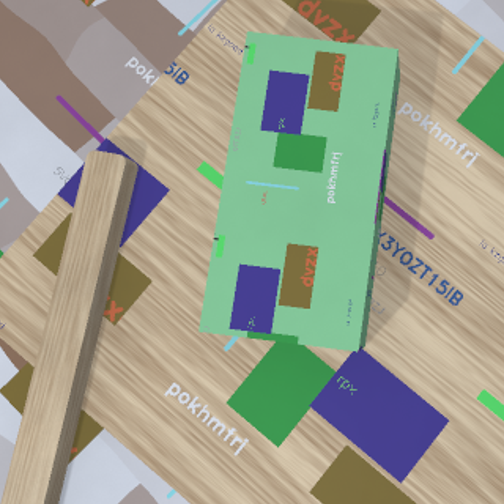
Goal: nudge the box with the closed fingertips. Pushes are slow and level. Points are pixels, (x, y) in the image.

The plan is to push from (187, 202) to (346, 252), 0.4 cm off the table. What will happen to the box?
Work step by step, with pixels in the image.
In the image, it goes mostly right.
The center of mass is at (308, 193). Projected to the push's height, it's at (313, 199).
The push's line passes below the center of mass.
Pushing right, below the center of mass, turns it counterclockwise.
Answer: It slides, and turns counterclockwise by about 35° (seen from above).
